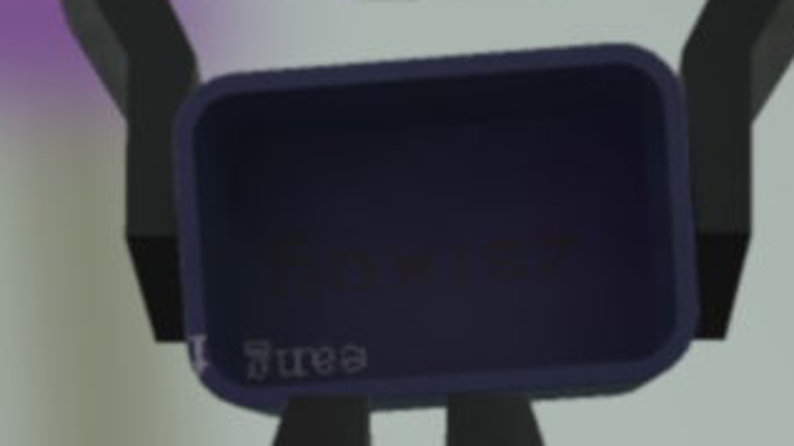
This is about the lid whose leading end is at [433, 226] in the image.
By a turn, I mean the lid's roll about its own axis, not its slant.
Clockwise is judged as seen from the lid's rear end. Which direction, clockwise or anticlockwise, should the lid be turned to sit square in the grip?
Anticlockwise
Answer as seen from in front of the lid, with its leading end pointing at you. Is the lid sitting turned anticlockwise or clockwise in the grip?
Anticlockwise
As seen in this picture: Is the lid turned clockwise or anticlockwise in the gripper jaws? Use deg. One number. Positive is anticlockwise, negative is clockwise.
3.7
